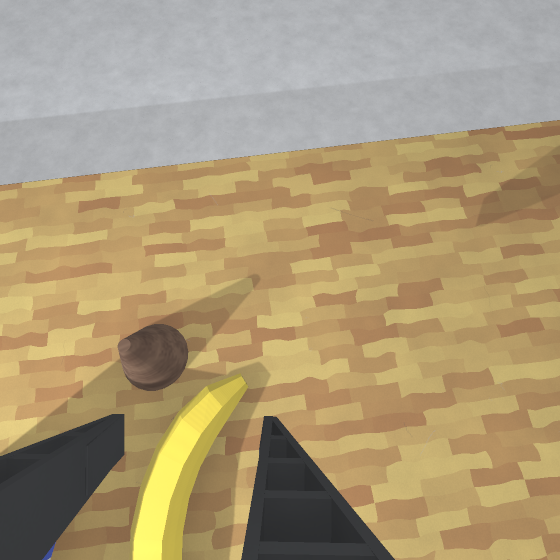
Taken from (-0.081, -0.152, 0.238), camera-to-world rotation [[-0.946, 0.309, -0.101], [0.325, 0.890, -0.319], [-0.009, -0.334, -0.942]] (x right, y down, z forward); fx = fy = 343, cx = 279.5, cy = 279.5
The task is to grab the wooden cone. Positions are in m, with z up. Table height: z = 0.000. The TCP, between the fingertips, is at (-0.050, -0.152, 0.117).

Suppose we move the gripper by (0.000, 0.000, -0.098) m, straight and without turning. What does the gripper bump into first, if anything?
The banana

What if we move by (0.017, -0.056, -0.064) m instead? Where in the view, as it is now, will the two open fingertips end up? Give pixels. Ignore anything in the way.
(126, 328) and (208, 329)

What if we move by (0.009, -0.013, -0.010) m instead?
(105, 404) and (230, 406)

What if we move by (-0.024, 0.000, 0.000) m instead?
(195, 409) and (331, 411)

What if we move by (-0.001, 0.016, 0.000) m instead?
(137, 487) and (283, 490)

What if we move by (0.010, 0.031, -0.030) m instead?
(148, 522) and (268, 525)

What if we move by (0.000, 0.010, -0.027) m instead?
(159, 455) and (275, 457)

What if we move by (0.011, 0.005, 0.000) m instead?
(94, 463) and (236, 465)

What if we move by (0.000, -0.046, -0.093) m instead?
(176, 344) and (248, 345)
